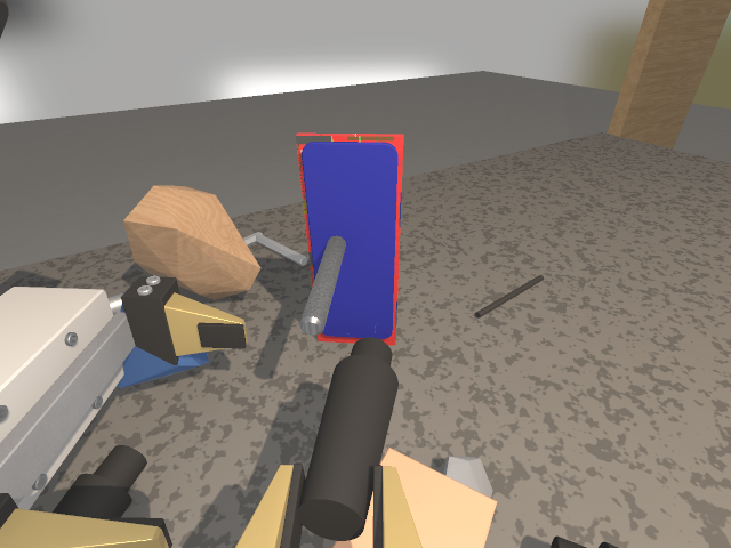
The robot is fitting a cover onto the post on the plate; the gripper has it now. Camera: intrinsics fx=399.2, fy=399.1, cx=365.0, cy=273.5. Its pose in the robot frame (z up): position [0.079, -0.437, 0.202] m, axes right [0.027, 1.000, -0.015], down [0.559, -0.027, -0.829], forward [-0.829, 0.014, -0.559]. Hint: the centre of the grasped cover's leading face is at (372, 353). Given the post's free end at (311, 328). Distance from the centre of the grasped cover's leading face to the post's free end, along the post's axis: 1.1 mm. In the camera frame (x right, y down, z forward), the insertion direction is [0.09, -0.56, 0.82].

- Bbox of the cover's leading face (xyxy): [352, 336, 392, 368]
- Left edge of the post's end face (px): (302, 327)
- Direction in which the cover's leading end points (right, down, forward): [0.17, -0.47, 0.87]
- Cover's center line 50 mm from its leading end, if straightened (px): (357, 492)
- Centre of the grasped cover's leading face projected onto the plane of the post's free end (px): (372, 351)
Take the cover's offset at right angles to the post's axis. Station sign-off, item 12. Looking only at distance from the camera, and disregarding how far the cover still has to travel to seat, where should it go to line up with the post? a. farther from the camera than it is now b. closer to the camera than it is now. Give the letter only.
b
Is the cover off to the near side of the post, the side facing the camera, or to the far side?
far
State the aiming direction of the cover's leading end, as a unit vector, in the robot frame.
[-0.98, 0.20, -0.10]
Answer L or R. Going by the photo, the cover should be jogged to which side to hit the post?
L
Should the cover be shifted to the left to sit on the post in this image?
Yes
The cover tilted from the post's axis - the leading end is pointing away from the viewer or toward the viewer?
Away
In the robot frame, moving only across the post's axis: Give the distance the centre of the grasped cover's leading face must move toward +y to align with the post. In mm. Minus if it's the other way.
-22
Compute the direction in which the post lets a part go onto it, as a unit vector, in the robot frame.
[-0.99, 0.12, 0.00]
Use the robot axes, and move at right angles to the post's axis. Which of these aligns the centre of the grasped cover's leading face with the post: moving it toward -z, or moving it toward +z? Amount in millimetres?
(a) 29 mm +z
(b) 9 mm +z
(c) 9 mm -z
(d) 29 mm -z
b
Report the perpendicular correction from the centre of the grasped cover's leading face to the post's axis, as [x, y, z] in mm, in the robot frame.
[-2.6, -21.6, 9.3]
